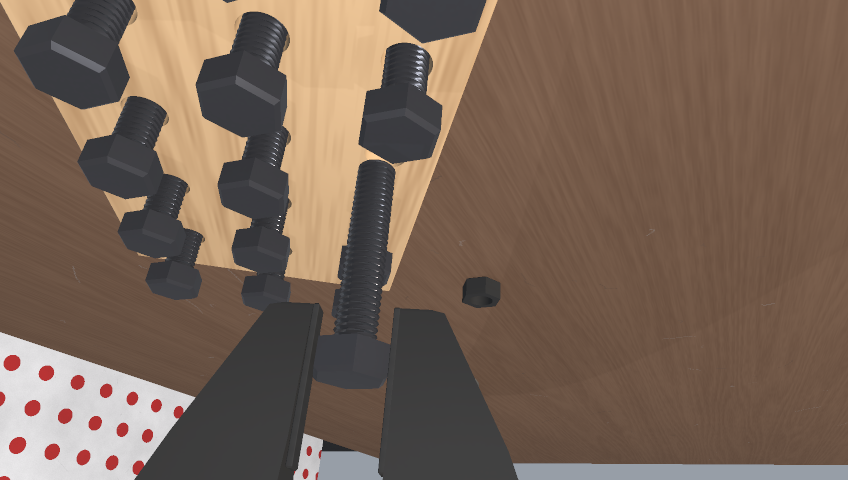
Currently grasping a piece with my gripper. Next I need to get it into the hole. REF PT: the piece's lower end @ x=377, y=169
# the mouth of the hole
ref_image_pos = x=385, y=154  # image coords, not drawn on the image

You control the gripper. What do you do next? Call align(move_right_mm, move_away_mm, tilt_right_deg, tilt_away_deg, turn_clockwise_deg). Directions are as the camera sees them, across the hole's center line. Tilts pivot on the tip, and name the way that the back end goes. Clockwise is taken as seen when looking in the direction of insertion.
align(1.4, 2.8, 0, 0, 0)

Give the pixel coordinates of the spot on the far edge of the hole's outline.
x=383, y=167

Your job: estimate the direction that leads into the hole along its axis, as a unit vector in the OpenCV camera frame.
[0.07, -0.87, 0.48]

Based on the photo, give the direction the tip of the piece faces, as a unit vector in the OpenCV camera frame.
[0.07, -0.87, 0.48]

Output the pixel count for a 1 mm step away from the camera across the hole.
2.8

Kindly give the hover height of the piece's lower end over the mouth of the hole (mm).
6

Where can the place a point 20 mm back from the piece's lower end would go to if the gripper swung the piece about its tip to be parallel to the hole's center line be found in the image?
x=365, y=254

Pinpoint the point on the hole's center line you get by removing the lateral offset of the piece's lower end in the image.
x=382, y=178

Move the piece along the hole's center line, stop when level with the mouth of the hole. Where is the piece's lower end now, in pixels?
x=380, y=146

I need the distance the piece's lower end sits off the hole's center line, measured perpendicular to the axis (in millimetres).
3
